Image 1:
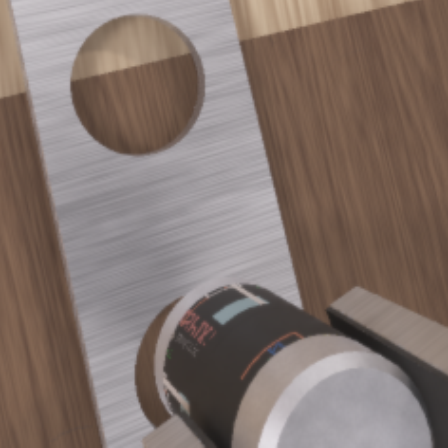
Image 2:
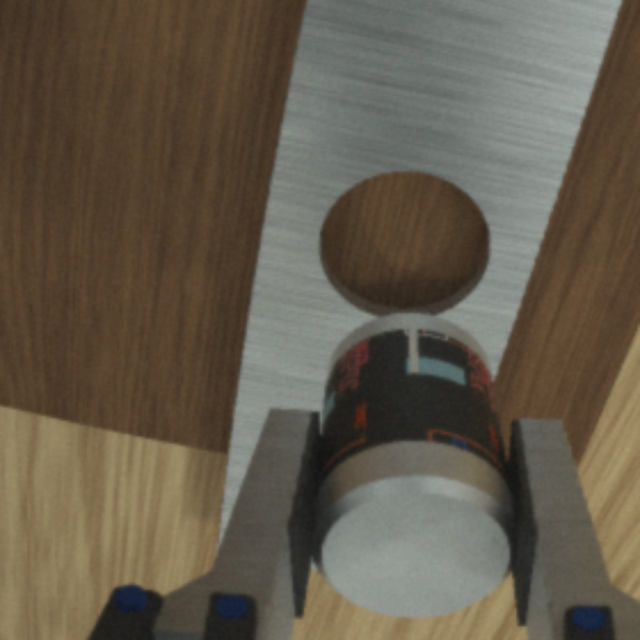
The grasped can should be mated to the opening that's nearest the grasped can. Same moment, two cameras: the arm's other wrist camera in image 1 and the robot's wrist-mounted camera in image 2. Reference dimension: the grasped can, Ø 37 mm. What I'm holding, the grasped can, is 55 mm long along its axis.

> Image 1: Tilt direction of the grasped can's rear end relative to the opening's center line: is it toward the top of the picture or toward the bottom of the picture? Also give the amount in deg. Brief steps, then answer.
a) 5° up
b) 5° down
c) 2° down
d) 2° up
Leading end at [222, 352]
30 mm back along its center line: [282, 405]
If it were straight, that would be at [280, 400]
The difference has a component of 4.7 px toward the bottom of the picture
At about 5.17 px/mm, that's 4.7 / 5.17 = 0.9 mm
Its rear end leans asin(0.9 / 30) = 2° that way, so its leading end points toward the top of the picture
=> c

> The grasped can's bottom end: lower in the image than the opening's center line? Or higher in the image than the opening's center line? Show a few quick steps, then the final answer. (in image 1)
Leading end at [222, 352], opening at [204, 366]
Gap along the axis ≈ 30.3 mm
Pushed straight in, it lands at [179, 317]
Its miss has a component of 52.0 px toward the top of the picture
Scale that way ≈ 3.69 px/mm
Offset = 52.0 / 3.69 = 14.1 mm
=> higher

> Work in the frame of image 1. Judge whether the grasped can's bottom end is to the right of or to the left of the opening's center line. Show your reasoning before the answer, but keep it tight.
Leading end at [222, 352], opening at [204, 366]
Gap along the axis ≈ 30.3 mm
Pushed straight in, it lands at [179, 317]
Its miss has a component of 24.2 px to the left
Scale that way ≈ 3.26 px/mm
Offset = 24.2 / 3.26 = 7.4 mm
=> left
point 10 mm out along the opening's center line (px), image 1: [218, 379]
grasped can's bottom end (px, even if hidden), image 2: [409, 378]
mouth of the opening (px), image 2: [404, 249]
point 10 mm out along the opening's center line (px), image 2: [405, 270]
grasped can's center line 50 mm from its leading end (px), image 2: [415, 538]
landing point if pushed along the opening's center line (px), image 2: [406, 304]
